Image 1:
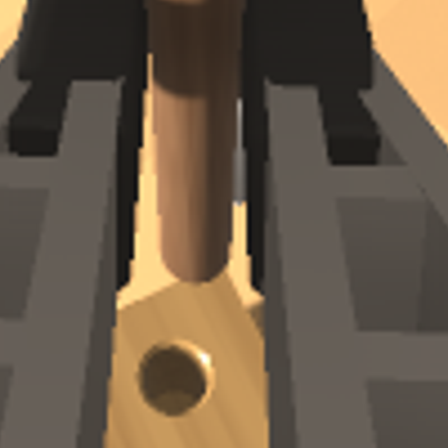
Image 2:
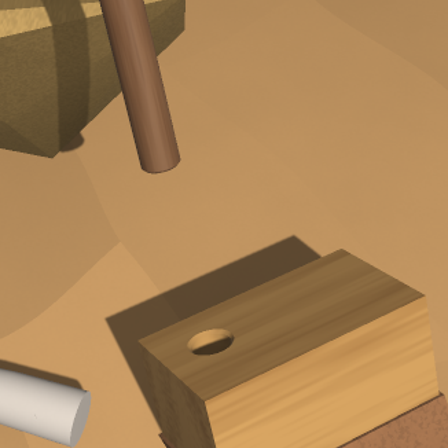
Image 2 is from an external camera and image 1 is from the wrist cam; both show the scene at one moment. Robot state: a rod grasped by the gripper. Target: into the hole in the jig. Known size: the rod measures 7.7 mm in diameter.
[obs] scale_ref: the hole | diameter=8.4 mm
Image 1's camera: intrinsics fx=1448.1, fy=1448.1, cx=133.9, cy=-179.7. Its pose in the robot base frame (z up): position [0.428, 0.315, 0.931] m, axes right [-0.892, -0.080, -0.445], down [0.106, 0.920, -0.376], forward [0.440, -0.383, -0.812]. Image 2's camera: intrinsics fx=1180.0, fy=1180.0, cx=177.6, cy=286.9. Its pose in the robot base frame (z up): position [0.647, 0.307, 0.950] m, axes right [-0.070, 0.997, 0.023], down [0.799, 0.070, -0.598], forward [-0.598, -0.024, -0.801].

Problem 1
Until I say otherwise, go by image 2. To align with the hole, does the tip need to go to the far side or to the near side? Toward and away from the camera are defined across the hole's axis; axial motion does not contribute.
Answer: near side
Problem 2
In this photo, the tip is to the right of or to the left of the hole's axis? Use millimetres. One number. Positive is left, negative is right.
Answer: 1.3
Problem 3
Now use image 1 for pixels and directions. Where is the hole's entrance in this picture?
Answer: [175, 377]
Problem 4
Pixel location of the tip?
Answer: [195, 250]
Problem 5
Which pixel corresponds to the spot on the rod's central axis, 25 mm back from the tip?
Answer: [195, 149]
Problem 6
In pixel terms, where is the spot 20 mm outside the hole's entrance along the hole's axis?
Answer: [175, 324]
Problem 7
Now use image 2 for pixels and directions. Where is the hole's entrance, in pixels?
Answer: [210, 342]
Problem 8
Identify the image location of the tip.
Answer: [161, 165]
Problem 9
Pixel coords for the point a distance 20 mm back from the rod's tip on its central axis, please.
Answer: [137, 66]
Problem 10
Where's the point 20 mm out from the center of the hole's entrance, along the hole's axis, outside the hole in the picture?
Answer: [190, 256]
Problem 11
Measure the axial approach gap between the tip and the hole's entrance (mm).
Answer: 38.9
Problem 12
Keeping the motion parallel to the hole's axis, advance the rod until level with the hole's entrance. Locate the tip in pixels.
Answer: [202, 337]
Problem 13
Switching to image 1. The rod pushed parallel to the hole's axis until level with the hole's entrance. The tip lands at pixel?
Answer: [192, 365]
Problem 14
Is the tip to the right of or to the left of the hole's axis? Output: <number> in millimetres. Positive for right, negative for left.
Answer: 2.2
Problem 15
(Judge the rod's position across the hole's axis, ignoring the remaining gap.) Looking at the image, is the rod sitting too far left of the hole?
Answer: No
